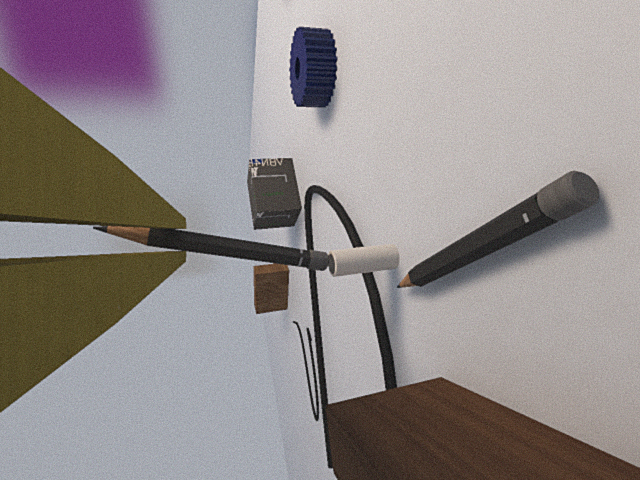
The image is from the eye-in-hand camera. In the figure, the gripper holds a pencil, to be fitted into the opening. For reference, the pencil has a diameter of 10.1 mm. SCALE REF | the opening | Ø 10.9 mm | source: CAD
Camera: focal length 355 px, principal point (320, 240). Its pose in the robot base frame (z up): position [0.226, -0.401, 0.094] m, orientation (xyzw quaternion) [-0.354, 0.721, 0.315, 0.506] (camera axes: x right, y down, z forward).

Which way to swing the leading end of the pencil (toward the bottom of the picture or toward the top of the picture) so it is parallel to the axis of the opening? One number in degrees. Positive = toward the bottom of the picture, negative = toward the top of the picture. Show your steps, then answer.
Leading end at (325, 261)
50 mm back along its center line: (230, 247)
If it were straight, that would be at (228, 273)
The difference has a component of 24.8 px toward the top of the picture
At about 2.09 px/mm, that's 24.8 / 2.09 = 11.9 mm
Its tail end leans asin(11.9 / 50) = 14° that way, so its leading end points toward the bottom of the picture
=> -14

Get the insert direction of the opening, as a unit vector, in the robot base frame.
[0.00, 0.00, -1.00]

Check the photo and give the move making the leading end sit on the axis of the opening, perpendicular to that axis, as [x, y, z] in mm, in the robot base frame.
[-2.4, -1.5, 0.0]

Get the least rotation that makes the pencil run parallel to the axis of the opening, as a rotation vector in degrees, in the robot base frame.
[-13, -9, 0]

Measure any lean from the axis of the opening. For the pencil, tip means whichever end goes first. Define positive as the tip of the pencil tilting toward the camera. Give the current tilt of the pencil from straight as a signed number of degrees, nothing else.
-8

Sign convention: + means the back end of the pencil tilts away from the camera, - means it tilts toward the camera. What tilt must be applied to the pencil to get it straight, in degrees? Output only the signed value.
+8

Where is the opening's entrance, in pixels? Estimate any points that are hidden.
(331, 263)

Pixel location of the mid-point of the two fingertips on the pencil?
(180, 239)

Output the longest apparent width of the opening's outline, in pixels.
21

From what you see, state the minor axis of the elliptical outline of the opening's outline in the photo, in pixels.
6

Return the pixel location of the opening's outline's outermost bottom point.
(332, 274)

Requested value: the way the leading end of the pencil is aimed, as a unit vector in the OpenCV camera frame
[0.91, 0.16, 0.39]

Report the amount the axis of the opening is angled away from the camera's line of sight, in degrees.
72

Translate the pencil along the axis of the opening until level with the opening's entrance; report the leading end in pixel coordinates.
(329, 261)

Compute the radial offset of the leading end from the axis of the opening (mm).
2.8
